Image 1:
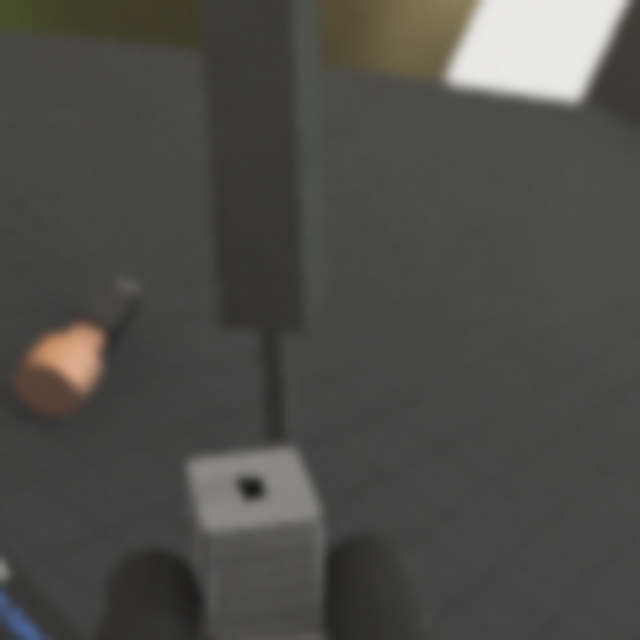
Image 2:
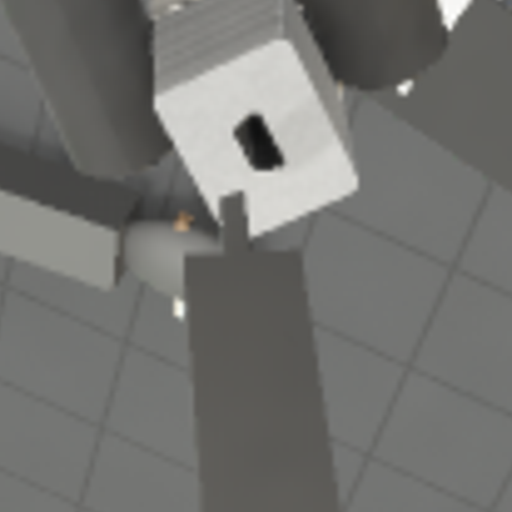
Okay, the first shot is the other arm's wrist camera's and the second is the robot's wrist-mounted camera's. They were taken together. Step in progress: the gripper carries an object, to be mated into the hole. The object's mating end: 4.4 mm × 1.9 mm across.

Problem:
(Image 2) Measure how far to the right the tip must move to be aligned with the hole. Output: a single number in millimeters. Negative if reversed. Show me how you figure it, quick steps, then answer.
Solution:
Tip at (232,215), hole at (258,144)
Gap along the axis ≈ 4.4 mm
Pushed straight in, it lands at (230,187)
Its miss has a component of 31.7 px to the left
Scale that way ≈ 13.2 px/mm
Offset = 31.7 / 13.2 = 2.4 mm
Answer: +2.4

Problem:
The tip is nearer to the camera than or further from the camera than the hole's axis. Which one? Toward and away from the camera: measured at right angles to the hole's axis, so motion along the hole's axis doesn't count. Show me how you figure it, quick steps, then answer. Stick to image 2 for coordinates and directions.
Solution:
Image 2: tip at (232,215), hole at (258,144)
Image 1: tip at (280,433), hole at (252,487)
Let g be the gap along the axis, d the offset away from image 2's camera, and s the offset to the right in image 2
s ≈ -2.4 mm
In image 2 it looks 4.9 mm out along the axis: 0.45 g + 0.89 d + 0.02 s = 4.9
In image 1 it looks 5.2 mm out along the axis: 0.86 g + 0.5 d + 0.12 s = 5.2
Solving: g = 4.5 mm, d = 3.3 mm
Answer: further

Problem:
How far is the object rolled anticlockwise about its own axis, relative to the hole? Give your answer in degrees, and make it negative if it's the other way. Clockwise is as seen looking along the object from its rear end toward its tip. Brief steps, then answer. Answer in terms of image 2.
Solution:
Across its tip, its midline runs from (219,216) to (245,215)
Matched to the hole, that would run from (221,220) to (243,210)
So it's rolled about 25° clockwise
Answer: -25

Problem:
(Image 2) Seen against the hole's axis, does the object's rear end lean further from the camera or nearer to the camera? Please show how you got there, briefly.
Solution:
If it were straight, the object would be seen about 28° from end-on
It's seen about 32° from end-on
Its rear end leans 32 - 28 = 4° further from the camera, so its tip points nearer to the camera
Answer: further

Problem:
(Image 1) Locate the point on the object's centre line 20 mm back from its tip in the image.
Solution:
(271,237)

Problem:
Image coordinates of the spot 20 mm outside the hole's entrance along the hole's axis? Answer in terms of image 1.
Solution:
(242,299)

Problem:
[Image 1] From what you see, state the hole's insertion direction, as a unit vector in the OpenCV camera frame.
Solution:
[0.03, 0.91, 0.41]

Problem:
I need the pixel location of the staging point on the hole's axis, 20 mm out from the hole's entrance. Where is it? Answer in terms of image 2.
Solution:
(272,280)

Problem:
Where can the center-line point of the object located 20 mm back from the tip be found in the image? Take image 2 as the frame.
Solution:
(250,374)

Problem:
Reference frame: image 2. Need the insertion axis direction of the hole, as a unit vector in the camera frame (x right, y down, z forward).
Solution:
[-0.08, -0.62, 0.78]

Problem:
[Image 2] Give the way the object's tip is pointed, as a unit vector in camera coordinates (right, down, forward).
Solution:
[-0.10, -0.66, 0.74]

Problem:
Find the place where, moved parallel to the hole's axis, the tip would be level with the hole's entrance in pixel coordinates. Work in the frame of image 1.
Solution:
(282,472)
